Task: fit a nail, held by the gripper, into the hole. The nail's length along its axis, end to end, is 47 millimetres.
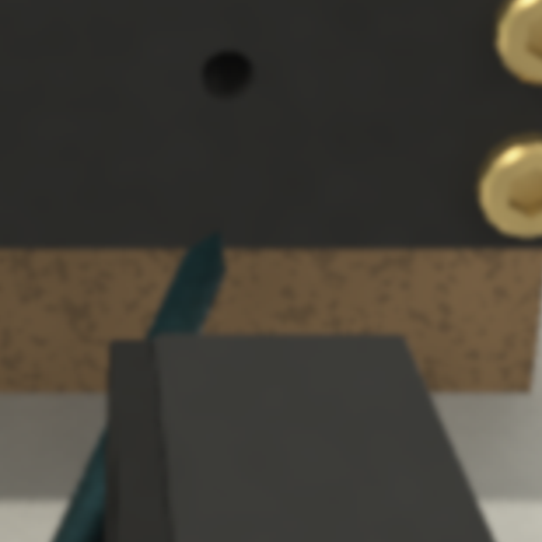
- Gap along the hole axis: 0.7 cm
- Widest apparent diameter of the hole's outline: 54 px
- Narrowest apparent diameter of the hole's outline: 49 px
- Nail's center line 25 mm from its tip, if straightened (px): [258, 525]
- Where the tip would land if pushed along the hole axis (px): [209, 171]
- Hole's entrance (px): [227, 75]
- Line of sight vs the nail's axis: 30 deg
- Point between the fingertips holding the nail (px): [10, 536]
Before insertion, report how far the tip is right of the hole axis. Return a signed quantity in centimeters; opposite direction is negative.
-0.2
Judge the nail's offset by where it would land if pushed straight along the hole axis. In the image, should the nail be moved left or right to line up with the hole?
Right
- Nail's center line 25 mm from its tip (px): [91, 519]
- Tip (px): [217, 234]
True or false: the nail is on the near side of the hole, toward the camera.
False
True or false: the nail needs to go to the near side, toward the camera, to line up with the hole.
True
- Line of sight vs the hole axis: 25 deg
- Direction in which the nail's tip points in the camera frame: [0.27, -0.55, 0.79]
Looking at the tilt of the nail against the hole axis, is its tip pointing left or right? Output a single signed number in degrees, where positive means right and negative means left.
15
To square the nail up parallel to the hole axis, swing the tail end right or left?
Right
